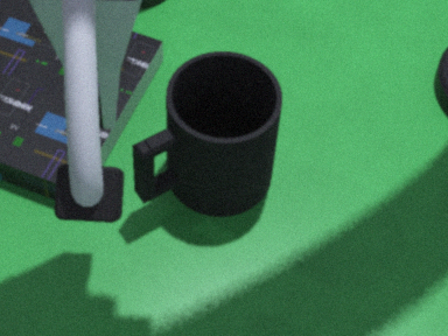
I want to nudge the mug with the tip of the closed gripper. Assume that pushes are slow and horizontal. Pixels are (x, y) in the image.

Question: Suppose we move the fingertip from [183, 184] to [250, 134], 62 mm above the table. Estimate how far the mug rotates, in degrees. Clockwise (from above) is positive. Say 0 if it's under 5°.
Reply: -48
